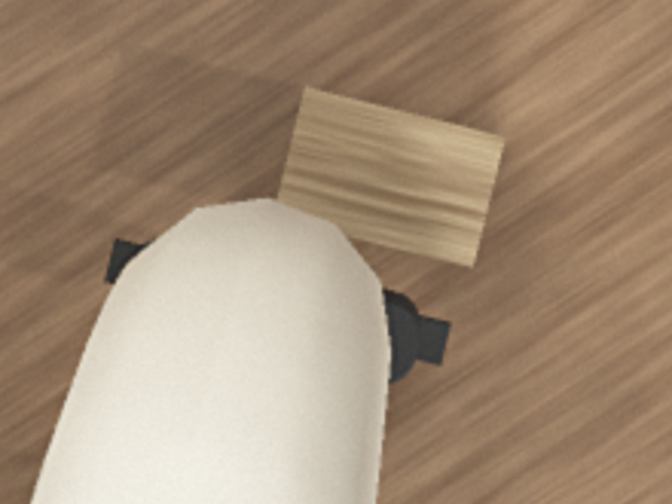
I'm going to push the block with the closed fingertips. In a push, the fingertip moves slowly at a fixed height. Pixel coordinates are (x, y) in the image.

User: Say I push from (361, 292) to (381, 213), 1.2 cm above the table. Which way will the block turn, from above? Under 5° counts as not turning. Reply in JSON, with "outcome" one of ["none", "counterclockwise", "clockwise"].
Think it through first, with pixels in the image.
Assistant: In the image, it goes mostly up.
The center of mass is at (389, 175).
The push's line passes through the center of mass.
Pushing up, through the center of mass, slides it with almost no turn.
Answer: {"outcome": "none"}
